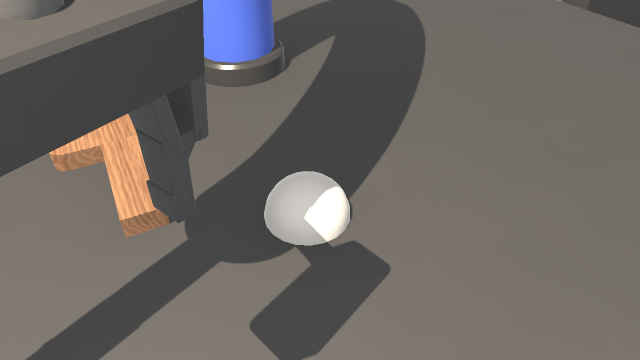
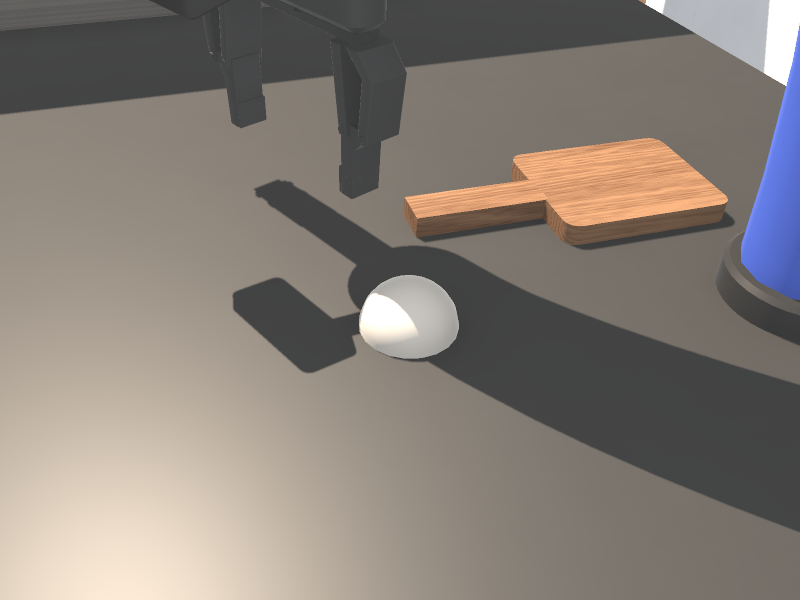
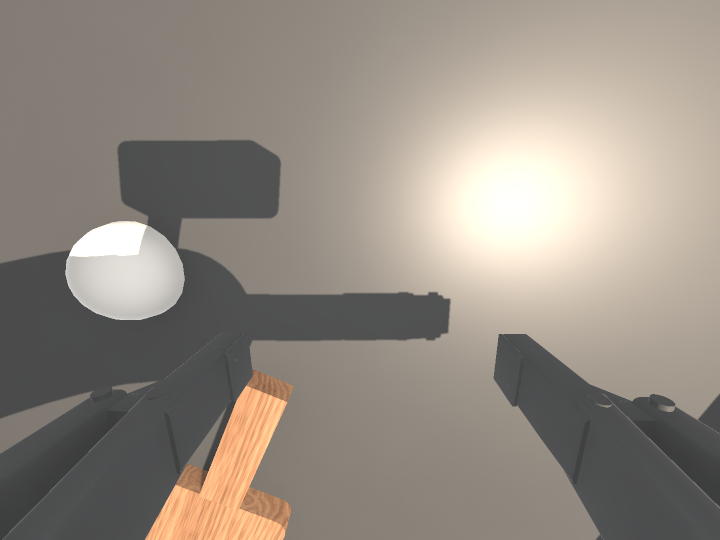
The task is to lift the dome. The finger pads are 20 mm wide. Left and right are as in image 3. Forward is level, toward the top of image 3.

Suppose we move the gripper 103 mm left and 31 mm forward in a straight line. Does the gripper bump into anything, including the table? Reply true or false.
false
